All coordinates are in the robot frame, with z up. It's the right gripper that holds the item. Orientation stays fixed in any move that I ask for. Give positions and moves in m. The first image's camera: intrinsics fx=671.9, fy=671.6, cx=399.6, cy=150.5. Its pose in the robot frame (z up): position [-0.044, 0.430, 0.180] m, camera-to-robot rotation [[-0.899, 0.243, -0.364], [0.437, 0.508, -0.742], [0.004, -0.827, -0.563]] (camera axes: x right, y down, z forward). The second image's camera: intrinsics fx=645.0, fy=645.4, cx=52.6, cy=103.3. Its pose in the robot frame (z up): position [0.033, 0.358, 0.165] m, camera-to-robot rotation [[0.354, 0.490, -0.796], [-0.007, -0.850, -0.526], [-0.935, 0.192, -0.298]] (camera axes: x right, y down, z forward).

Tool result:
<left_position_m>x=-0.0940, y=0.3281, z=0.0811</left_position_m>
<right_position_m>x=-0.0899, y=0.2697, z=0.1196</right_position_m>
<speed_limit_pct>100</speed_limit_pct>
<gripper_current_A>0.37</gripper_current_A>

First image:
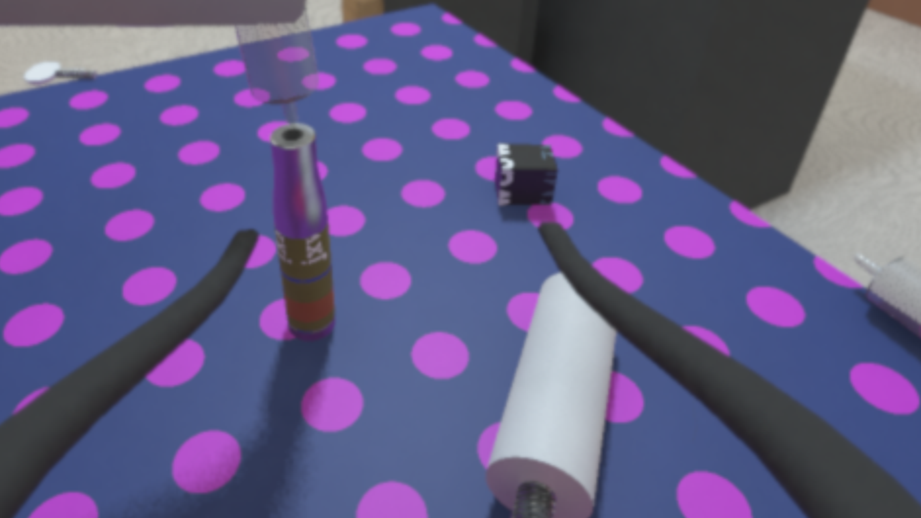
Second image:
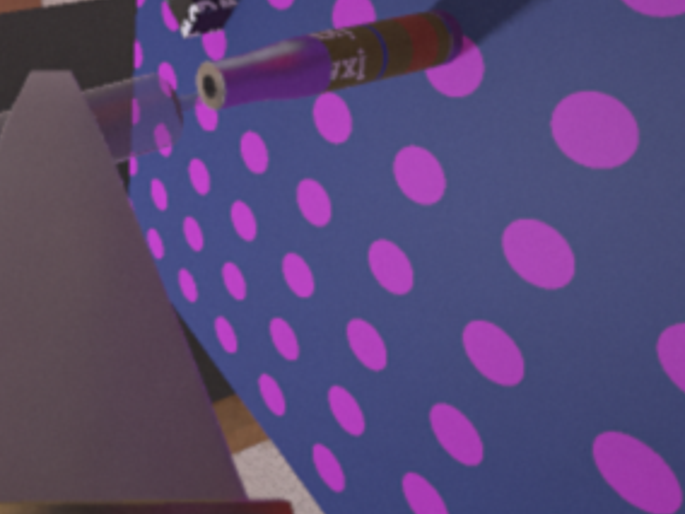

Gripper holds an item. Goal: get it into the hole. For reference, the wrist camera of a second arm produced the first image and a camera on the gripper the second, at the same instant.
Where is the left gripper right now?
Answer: x=-0.0940, y=0.3281, z=0.0811
